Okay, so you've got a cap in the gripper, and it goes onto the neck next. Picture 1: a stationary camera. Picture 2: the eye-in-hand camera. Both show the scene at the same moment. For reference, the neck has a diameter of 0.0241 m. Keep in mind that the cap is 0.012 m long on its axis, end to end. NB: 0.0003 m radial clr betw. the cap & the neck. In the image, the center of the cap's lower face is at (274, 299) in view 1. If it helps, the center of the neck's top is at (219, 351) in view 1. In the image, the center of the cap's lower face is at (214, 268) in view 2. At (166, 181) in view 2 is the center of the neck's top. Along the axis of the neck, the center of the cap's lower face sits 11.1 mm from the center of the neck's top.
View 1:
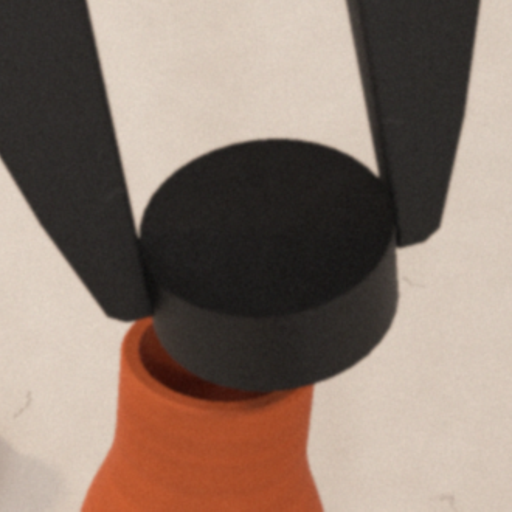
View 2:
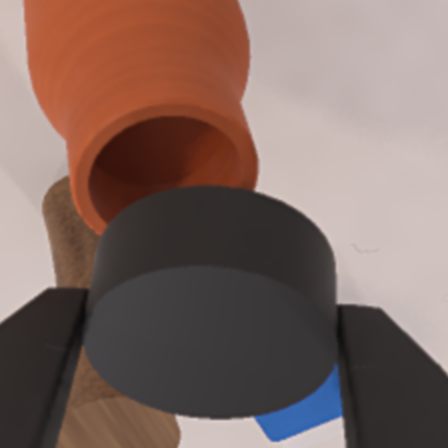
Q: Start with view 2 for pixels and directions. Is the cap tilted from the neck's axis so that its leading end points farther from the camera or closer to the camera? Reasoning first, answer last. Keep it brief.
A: If it were straight, the cap would be seen about 43° from end-on
It's seen about 49° from end-on
Its back end leans 49 - 43 = 6° farther from the camera, so its leading end points closer to the camera
Answer: closer
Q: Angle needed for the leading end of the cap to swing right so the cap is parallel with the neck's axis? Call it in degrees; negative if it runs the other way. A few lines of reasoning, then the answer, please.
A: Leading end at (214, 268)
10 mm back along its center line: (210, 333)
If it were straight, that would be at (228, 325)
The difference has a component of 19.9 px left
At about 8.62 px/mm, that's 19.9 / 8.62 = 2.3 mm
Its back end leans asin(2.3 / 10) = 13° that way, so its leading end points right
Answer: -13
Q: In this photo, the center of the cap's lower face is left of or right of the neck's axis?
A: right
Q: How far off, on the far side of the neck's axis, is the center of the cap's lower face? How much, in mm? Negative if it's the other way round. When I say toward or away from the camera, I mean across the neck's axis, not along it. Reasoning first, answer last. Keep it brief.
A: View 2: leading end at (214, 268), neck at (166, 181)
View 1: leading end at (274, 299), neck at (219, 351)
Let g be the gap along the axis, d the offset away from view 2's camera, and s the offset to the right in view 2
s ≈ 3.5 mm
In view 2 it looks 11.6 mm out along the axis: 0.61 g + 0.79 d - 0.02 s = 11.6
In view 1 it looks 6.7 mm out along the axis: 0.81 g - 0.52 d + 0.29 s = 6.7
Solving: g = 11.0 mm, d = 6.3 mm
Answer: 6.3
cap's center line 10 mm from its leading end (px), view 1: (268, 238)
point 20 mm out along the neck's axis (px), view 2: (188, 287)
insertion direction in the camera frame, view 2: [-0.12, -0.66, 0.74]
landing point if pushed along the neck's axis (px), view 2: (200, 212)
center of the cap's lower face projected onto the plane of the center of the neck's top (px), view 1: (267, 374)
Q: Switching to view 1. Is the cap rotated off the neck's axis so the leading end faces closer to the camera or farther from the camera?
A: farther
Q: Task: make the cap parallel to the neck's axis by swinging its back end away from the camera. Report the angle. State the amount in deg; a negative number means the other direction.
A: 11
